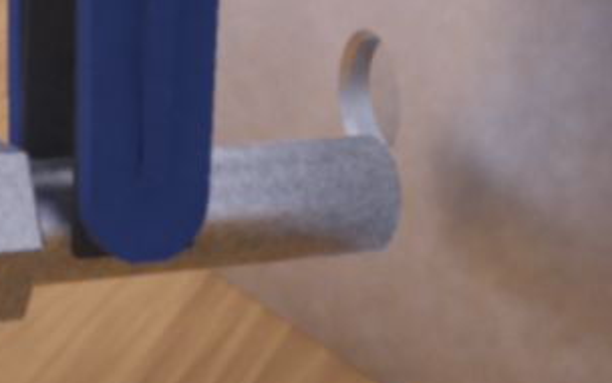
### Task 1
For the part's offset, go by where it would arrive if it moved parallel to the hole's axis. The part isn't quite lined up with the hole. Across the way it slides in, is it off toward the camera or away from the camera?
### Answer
toward

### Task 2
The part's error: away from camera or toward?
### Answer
Toward the camera.

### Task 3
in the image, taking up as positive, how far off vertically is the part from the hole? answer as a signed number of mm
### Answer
-11.1 mm

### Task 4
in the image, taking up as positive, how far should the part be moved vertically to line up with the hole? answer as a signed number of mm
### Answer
+11.1 mm

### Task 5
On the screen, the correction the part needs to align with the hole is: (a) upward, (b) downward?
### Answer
(a) upward
